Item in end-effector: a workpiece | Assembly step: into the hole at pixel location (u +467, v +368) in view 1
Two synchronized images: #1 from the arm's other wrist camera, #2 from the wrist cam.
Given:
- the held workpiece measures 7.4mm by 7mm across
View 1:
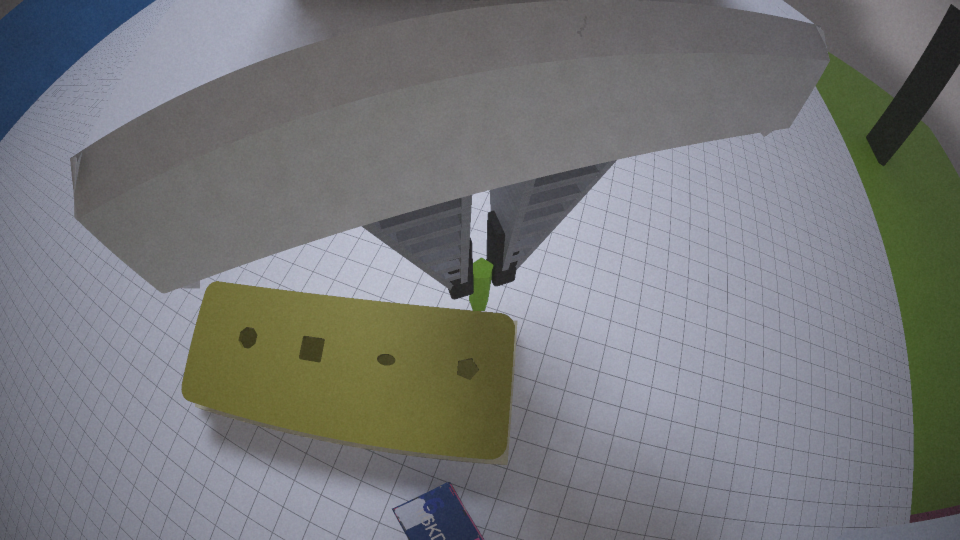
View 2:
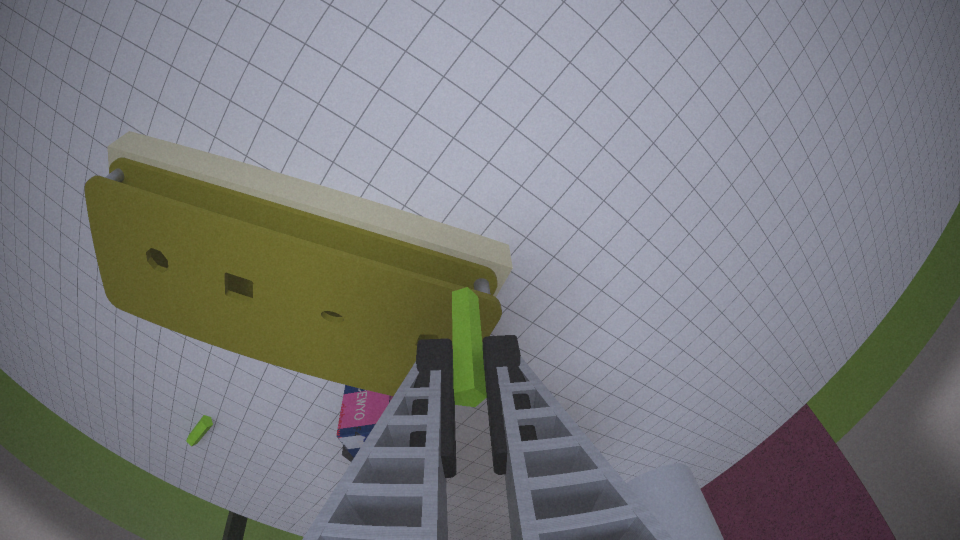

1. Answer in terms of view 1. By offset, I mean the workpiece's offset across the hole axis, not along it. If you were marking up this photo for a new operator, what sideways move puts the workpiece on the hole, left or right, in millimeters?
Left, 4.2 mm

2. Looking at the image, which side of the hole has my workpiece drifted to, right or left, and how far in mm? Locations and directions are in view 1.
Right, 4.2 mm

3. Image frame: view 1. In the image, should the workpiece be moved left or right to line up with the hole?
Left

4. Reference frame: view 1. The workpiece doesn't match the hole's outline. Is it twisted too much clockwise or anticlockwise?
anticlockwise

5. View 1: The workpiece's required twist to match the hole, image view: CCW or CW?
CW

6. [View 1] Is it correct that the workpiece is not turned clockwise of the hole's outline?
Yes

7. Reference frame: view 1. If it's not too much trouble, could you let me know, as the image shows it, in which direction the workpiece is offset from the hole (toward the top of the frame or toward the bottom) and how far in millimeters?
Toward the top of the frame, 24.6 mm

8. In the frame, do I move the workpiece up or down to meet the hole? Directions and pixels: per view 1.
down
